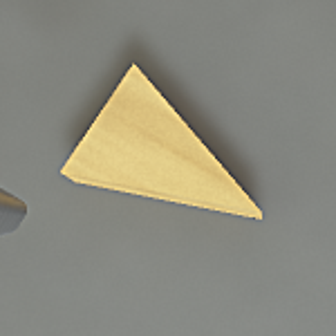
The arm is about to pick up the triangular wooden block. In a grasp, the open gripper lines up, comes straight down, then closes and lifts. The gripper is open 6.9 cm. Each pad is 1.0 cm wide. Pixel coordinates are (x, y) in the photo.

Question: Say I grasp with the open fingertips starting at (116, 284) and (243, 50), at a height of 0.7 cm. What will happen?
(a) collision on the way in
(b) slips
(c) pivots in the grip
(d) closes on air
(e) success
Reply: e
